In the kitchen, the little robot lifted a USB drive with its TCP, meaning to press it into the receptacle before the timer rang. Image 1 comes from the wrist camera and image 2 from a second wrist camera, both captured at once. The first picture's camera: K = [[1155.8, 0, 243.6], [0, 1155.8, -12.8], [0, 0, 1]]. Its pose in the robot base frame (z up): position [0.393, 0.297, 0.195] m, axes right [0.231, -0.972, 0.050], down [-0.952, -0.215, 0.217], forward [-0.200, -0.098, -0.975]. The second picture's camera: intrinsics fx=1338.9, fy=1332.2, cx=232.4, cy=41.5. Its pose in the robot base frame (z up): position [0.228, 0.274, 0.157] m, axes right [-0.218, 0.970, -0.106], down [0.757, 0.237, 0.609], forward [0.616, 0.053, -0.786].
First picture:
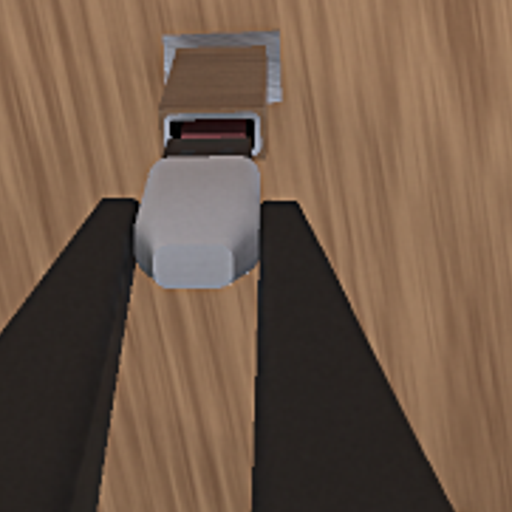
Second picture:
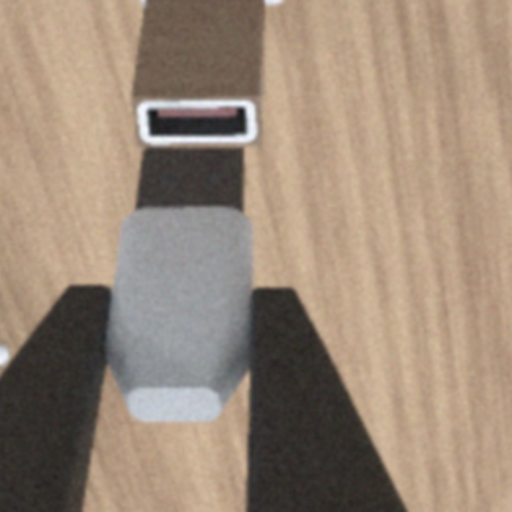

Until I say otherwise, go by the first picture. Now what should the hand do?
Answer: It's lined up and straight, so slide it straight in.
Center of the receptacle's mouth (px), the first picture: [212, 134]
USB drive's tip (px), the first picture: [209, 152]
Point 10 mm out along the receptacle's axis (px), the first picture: [208, 159]
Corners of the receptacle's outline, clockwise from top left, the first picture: [169, 120], [254, 117], [255, 149], [171, 151]
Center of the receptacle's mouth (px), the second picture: [197, 121]
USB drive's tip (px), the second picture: [194, 160]
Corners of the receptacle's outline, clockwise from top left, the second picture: [145, 107], [246, 105], [248, 135], [148, 137]
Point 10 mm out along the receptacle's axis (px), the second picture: [192, 177]
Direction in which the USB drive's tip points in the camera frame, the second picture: [0.03, -0.61, 0.79]
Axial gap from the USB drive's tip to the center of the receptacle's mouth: 7.0 mm
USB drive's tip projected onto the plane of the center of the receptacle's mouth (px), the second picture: [197, 121]
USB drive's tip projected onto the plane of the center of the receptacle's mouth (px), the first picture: [212, 135]
